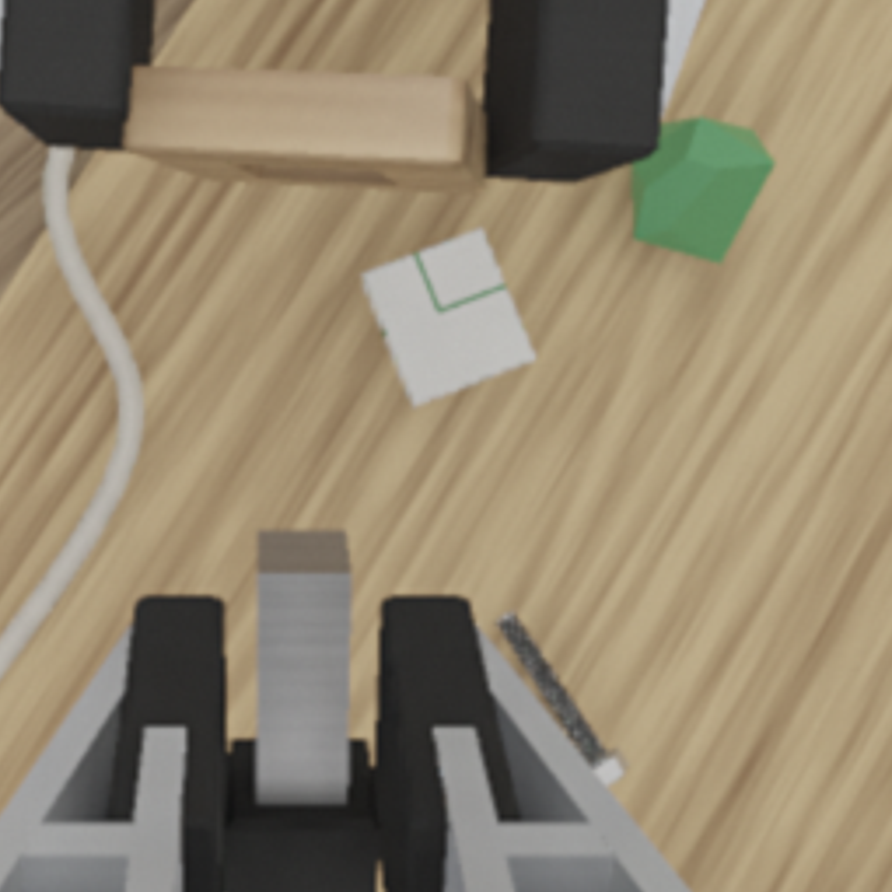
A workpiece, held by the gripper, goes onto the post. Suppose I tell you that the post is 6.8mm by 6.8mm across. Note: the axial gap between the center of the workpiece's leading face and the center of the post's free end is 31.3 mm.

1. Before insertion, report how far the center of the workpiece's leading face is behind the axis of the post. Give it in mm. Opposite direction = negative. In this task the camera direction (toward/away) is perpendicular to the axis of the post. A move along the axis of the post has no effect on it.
-12.3

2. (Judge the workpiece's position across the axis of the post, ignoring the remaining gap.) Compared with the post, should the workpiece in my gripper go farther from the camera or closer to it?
It should go farther from the camera.

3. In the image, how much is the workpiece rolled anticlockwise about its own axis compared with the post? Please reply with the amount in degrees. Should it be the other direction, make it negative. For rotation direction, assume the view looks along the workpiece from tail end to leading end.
-13

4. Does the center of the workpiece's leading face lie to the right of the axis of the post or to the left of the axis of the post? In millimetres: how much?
Right, 0.5 mm

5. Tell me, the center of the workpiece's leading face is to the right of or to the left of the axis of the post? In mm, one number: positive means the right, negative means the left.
+0.5

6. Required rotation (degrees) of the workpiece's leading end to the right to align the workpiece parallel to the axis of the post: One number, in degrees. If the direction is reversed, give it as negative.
+3

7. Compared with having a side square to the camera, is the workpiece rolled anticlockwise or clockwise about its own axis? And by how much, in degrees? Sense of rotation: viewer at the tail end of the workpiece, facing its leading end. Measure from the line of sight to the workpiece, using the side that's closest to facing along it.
Clockwise, 11 degrees

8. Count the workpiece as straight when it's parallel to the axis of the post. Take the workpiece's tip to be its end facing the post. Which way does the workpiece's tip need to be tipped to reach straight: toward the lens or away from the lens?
Away from the lens, by 18°.

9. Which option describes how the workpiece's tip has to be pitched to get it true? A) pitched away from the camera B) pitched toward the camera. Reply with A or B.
A

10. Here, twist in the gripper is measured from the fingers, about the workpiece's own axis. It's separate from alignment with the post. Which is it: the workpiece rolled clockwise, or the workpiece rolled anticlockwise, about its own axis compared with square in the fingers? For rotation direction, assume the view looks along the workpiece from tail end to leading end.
Clockwise

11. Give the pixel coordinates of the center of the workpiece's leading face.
(315, 174)

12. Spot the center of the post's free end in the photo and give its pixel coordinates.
(303, 551)

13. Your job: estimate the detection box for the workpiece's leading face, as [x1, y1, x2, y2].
[118, 149, 484, 195]

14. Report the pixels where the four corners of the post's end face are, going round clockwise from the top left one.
(257, 530), (346, 530), (352, 573), (257, 573)

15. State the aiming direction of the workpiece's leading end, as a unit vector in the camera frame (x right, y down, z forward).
[-0.07, 1.00, 0.01]

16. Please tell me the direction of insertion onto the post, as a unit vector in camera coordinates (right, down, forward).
[0.00, 0.95, 0.32]

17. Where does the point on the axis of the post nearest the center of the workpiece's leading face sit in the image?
(308, 131)

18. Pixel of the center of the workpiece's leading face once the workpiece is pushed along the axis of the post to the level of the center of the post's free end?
(309, 639)

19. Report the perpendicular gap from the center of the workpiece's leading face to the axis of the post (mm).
12.4 mm
